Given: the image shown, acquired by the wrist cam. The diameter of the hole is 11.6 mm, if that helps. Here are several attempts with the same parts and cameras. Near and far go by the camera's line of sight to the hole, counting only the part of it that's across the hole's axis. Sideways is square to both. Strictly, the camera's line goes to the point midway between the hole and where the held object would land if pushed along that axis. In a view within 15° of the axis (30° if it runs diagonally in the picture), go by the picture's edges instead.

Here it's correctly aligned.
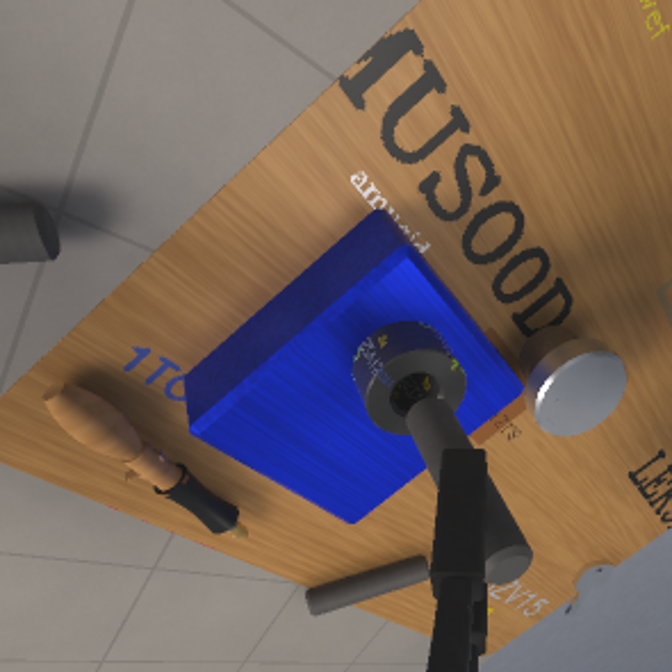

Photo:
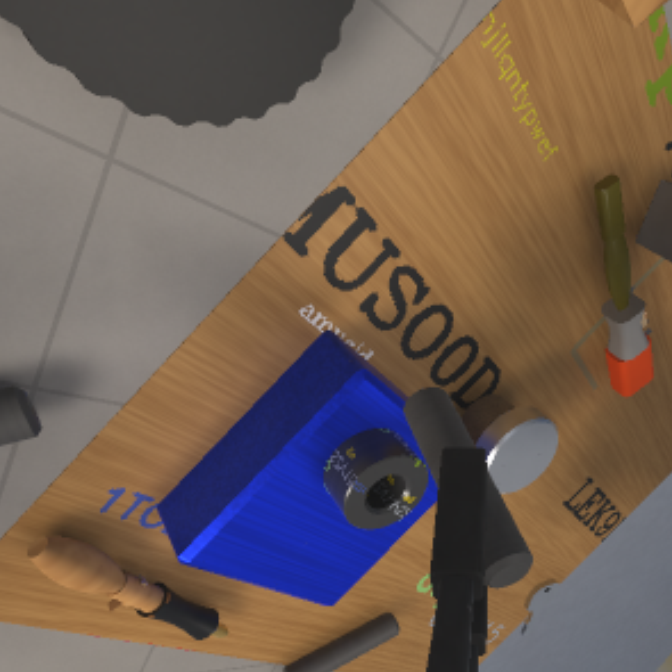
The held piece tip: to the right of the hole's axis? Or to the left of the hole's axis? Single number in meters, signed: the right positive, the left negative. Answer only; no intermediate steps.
0.0213
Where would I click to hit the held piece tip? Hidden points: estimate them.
[424, 401]
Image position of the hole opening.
[388, 494]

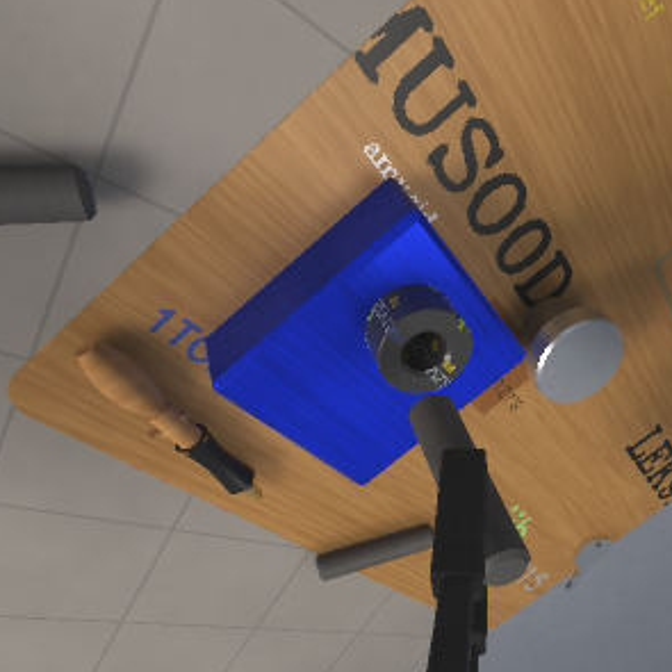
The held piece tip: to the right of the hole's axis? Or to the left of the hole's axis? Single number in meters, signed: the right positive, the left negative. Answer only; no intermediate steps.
-0.0057
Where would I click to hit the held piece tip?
[430, 409]
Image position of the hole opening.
[426, 354]

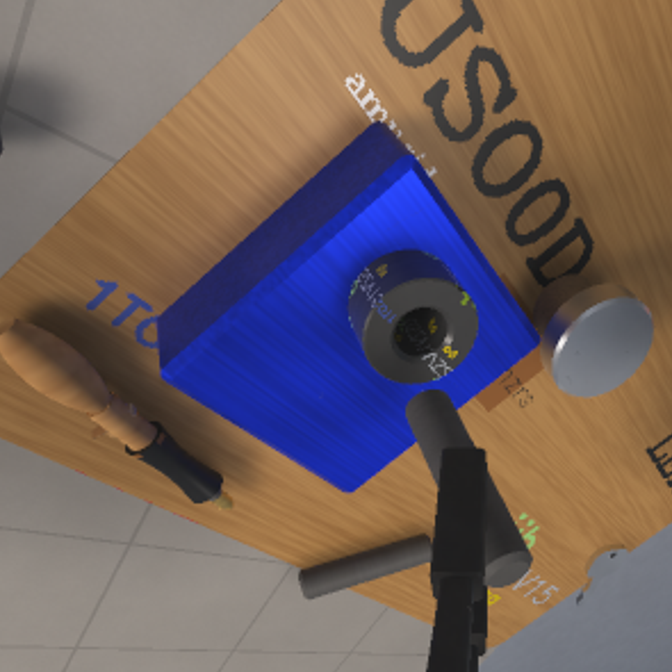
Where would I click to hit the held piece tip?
[426, 403]
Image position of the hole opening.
[423, 335]

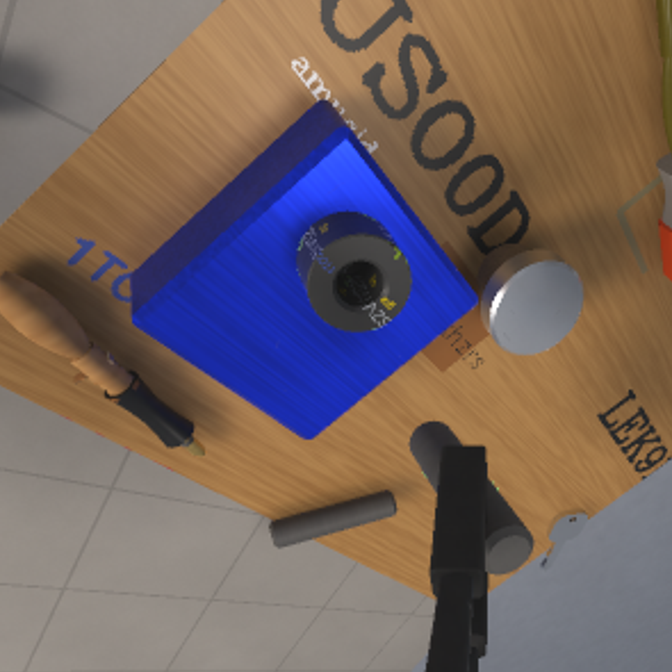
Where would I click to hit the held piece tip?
[429, 439]
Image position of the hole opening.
[361, 286]

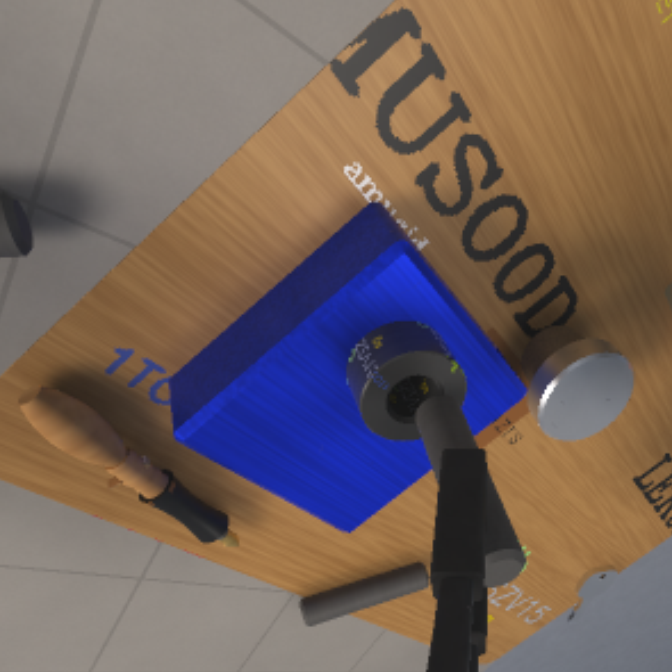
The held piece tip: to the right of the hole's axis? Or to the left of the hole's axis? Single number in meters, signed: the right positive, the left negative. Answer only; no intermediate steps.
0.0032
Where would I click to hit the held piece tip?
[437, 410]
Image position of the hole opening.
[415, 399]

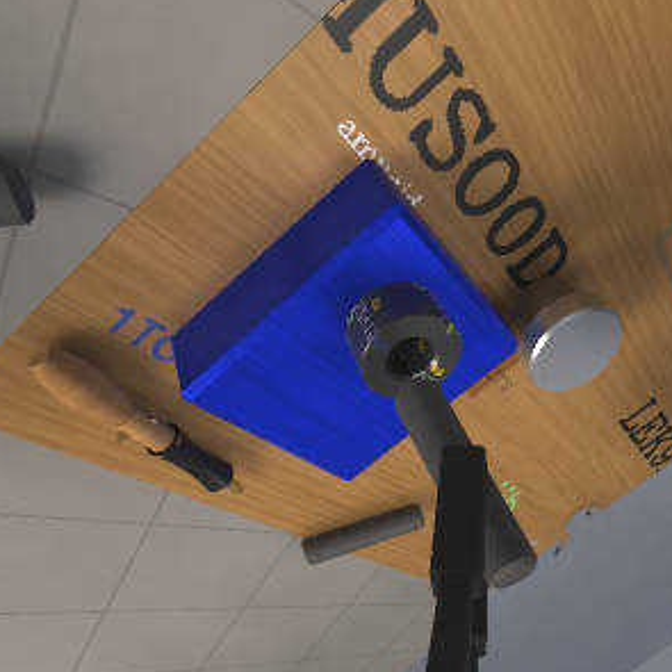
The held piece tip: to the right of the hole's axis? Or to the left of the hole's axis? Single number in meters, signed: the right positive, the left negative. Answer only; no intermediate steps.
-0.0030
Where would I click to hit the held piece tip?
[415, 392]
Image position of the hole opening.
[413, 359]

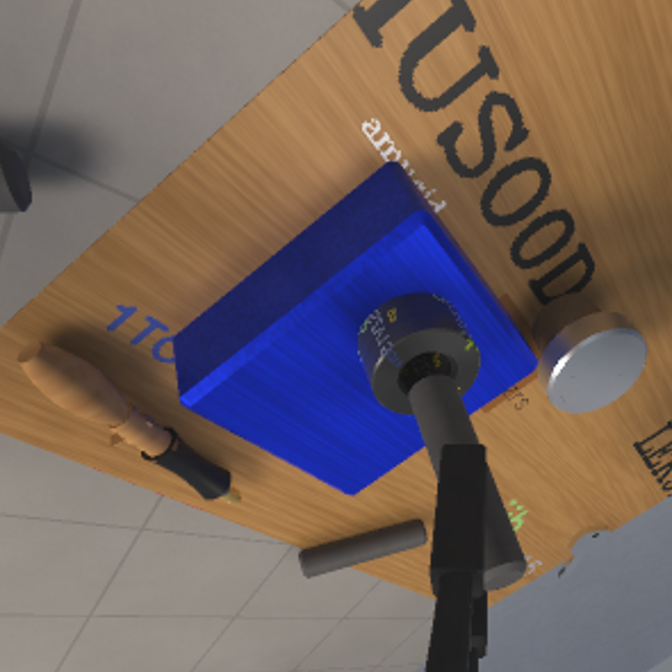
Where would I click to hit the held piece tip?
[431, 386]
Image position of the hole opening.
[428, 375]
